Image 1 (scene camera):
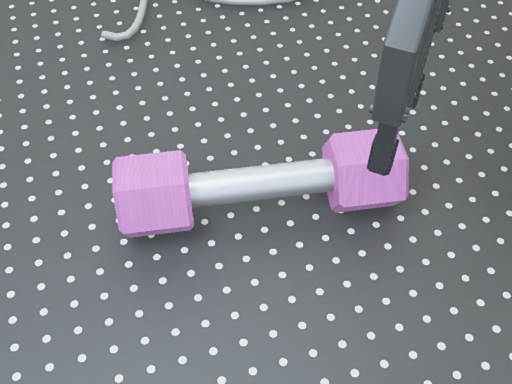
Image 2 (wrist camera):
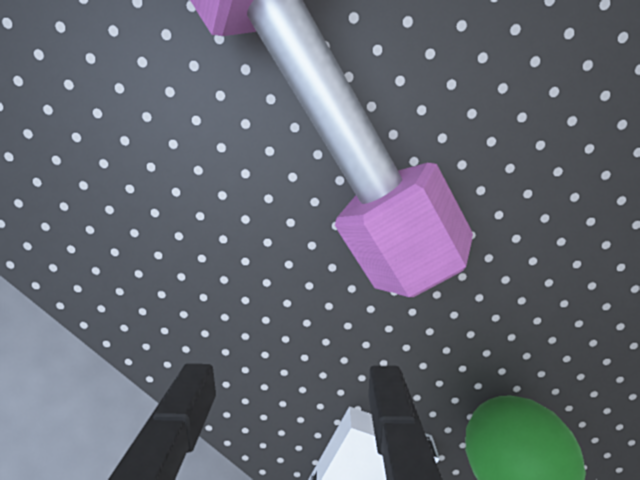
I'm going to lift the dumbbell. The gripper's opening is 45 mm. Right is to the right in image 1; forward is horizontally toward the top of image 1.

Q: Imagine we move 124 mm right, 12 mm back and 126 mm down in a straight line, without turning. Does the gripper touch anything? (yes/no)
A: yes
